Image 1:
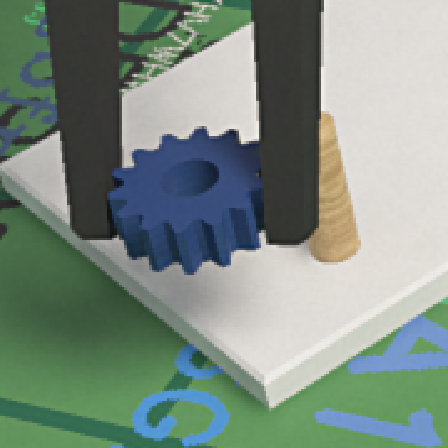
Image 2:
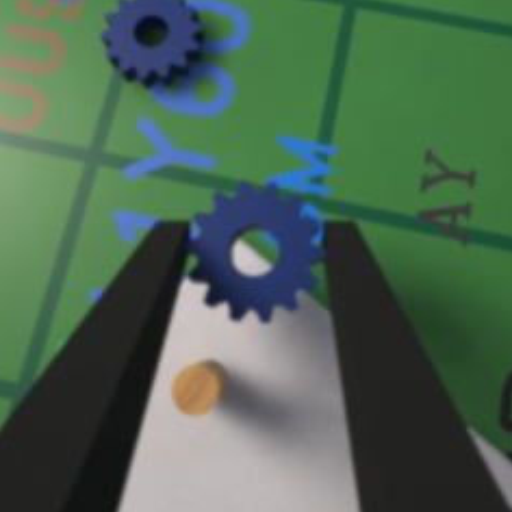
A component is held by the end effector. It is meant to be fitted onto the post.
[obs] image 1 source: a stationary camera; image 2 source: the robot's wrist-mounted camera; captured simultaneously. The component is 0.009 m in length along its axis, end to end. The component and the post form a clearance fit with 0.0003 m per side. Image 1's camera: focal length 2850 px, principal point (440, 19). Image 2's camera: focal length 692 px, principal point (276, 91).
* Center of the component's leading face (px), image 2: (256, 254)
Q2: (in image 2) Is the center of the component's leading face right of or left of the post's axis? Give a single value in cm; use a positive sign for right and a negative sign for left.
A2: 1.15
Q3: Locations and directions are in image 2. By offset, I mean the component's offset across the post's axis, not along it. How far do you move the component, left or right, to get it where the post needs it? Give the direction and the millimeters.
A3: 11.5 mm left
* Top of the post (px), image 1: (308, 126)
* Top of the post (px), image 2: (195, 390)
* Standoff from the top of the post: 0.03 cm
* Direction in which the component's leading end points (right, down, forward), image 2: [0.02, 0.33, 0.95]
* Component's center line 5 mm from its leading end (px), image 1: (194, 196)
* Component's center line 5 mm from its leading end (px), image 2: (255, 251)
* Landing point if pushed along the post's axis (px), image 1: (200, 221)
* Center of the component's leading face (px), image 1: (200, 220)
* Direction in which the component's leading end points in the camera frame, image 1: [0.14, 0.80, 0.58]
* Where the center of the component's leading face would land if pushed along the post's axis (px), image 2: (256, 254)
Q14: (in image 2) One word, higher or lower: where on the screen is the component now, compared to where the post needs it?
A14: higher
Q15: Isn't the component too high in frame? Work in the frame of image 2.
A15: Yes
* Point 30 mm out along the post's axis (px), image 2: (171, 406)
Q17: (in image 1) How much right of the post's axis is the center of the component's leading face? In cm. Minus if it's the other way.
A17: -2.11
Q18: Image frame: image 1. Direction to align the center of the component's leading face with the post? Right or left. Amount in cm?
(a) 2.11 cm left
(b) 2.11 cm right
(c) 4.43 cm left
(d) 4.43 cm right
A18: b
